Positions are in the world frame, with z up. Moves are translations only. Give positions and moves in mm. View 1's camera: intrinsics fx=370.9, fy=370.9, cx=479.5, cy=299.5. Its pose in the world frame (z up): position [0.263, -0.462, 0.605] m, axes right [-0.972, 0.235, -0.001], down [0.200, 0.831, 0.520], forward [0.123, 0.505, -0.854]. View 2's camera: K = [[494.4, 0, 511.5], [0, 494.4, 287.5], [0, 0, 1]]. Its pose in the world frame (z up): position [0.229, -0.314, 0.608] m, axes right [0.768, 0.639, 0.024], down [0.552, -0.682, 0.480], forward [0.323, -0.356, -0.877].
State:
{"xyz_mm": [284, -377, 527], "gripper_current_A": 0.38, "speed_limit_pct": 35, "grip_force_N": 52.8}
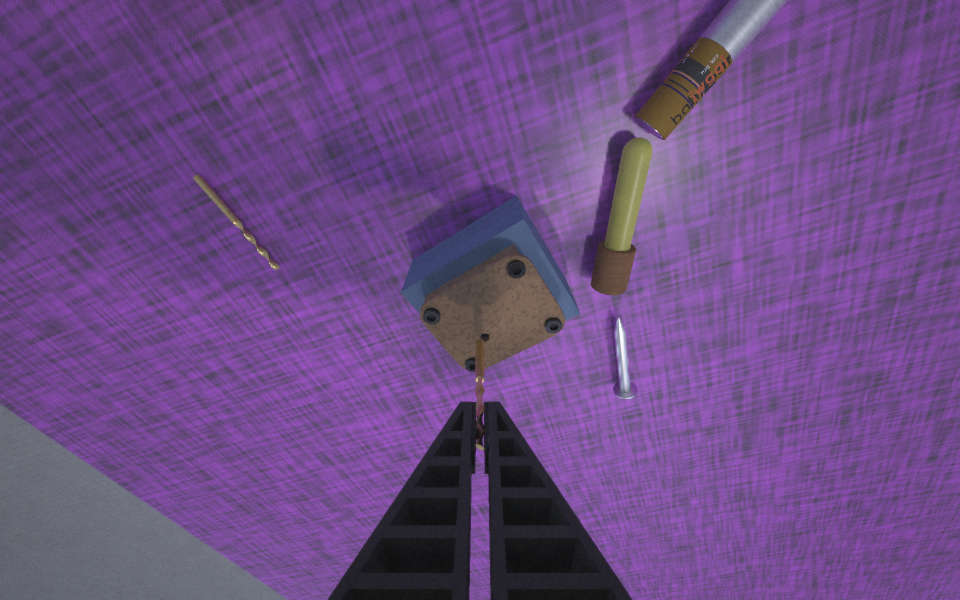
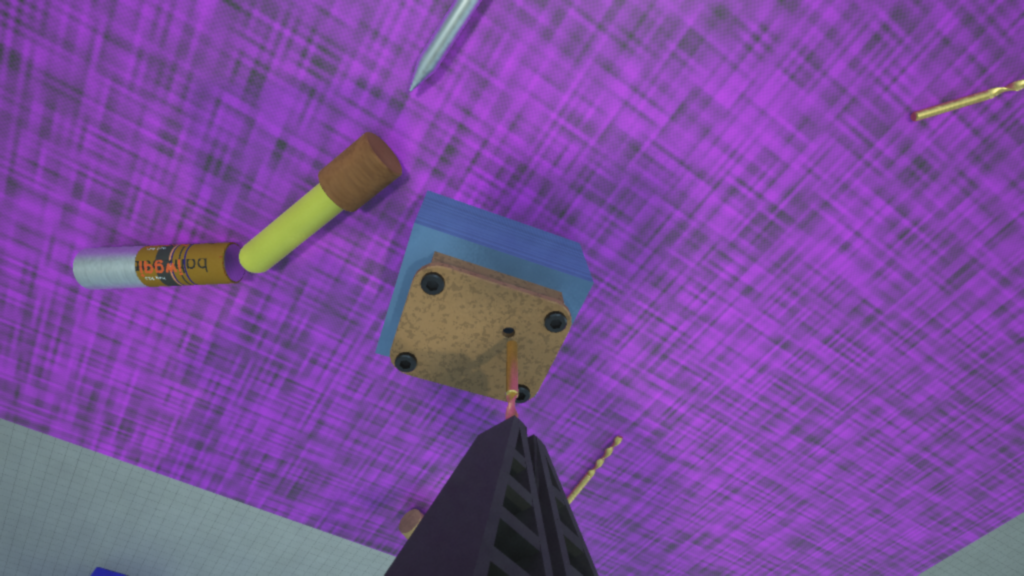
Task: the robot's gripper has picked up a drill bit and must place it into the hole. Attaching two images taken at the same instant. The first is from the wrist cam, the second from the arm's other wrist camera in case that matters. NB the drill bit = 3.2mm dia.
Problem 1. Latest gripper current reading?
0.38 A

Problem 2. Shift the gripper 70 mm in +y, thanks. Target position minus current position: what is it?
[0, 70, 0]
